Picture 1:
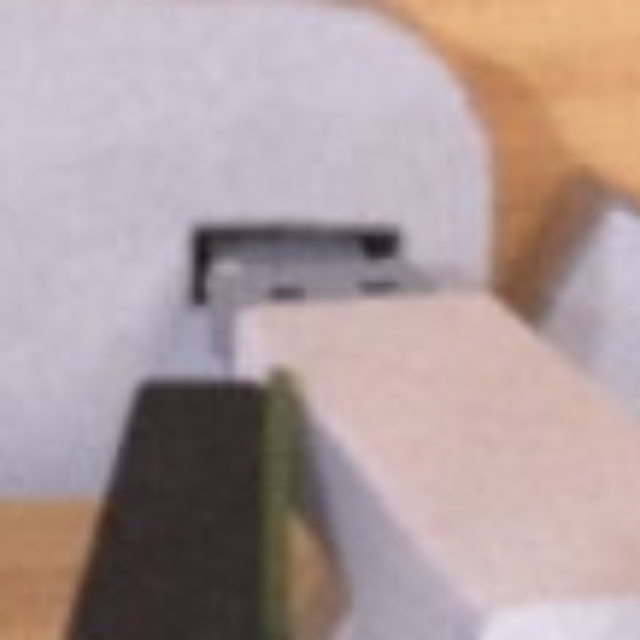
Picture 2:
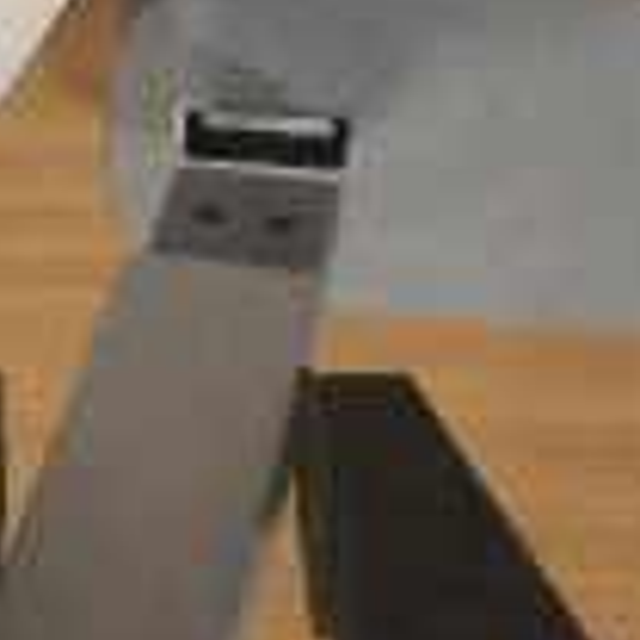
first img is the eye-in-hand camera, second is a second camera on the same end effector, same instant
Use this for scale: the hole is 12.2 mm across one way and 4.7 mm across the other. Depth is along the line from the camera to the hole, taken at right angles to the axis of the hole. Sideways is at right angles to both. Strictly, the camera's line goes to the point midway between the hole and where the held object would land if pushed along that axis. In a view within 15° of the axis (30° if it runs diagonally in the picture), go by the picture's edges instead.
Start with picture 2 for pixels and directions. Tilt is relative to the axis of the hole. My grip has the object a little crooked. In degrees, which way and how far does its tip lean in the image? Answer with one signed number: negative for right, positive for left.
-7.7°
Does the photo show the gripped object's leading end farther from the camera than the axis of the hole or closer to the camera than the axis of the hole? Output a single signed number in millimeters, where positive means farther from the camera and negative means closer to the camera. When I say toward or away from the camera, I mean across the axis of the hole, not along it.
0.0
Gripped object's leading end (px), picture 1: (308,300)
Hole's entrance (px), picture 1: (295,268)
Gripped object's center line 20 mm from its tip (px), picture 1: (406,409)
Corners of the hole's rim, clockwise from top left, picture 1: (194,229), (398,231), (394,307), (192,306)
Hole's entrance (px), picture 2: (266,139)
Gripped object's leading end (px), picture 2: (260,196)
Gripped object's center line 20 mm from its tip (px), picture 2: (200,379)
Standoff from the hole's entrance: 7.0 mm
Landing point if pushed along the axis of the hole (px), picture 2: (266,138)
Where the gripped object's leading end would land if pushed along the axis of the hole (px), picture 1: (295,269)
